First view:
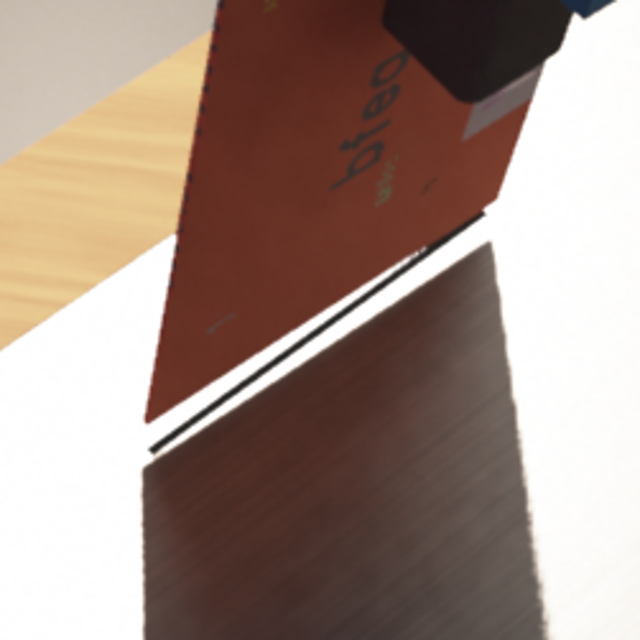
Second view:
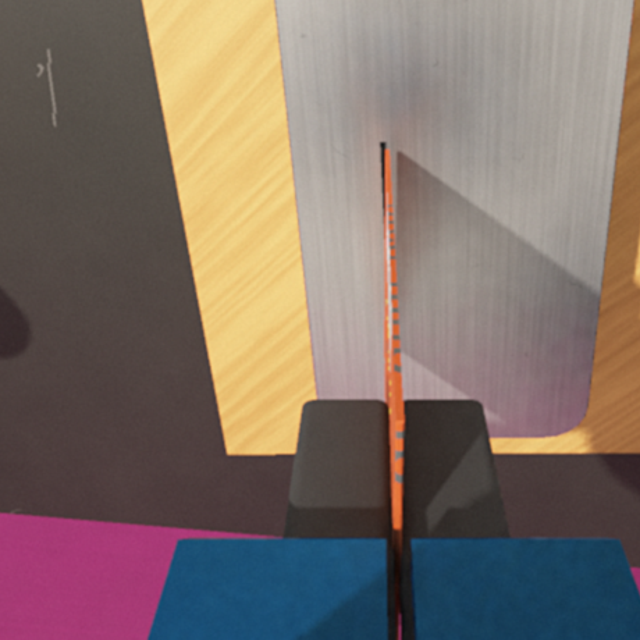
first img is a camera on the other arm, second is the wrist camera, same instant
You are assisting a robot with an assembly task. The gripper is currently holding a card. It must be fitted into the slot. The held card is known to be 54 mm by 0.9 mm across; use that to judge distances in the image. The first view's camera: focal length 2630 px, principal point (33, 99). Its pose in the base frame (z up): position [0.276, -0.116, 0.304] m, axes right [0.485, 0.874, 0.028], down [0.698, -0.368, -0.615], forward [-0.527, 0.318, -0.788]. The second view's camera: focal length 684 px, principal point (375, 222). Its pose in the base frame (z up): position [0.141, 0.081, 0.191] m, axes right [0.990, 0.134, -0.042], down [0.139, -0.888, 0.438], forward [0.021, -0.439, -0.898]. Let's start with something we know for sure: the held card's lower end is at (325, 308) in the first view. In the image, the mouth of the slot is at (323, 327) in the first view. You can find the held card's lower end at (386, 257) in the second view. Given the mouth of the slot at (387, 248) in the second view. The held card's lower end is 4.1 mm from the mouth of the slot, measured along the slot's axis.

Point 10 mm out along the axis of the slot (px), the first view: (333, 280)
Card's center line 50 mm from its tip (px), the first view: (397, 49)
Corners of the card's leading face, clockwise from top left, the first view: (151, 416), (484, 202), (489, 207), (156, 421)
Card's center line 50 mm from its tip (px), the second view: (390, 397)
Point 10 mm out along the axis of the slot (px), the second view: (386, 269)
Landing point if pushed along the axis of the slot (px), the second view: (387, 248)
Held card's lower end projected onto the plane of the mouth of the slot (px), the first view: (321, 327)
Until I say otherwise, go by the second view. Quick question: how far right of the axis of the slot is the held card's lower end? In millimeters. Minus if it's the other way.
0
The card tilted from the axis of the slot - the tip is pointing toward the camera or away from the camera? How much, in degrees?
0°
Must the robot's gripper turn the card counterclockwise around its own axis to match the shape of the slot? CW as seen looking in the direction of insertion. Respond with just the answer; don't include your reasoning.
Yes
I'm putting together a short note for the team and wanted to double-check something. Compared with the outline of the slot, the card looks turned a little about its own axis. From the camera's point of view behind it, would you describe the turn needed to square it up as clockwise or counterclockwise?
Counterclockwise
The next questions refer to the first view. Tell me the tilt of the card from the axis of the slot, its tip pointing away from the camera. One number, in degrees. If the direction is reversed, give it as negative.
1
